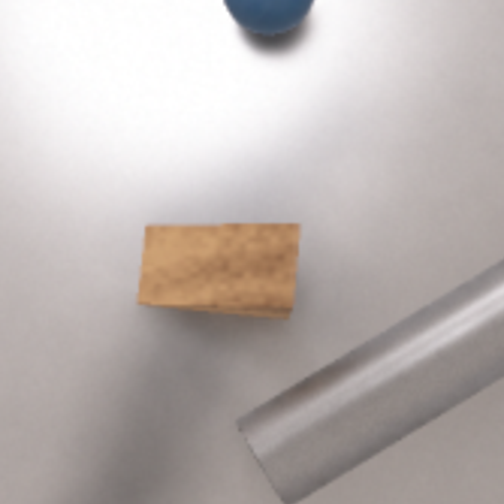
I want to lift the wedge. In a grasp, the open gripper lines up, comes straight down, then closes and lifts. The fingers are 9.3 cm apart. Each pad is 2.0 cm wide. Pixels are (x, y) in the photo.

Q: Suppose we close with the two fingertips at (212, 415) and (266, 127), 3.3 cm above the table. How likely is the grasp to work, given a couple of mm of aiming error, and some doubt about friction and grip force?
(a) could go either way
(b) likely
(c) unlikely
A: a
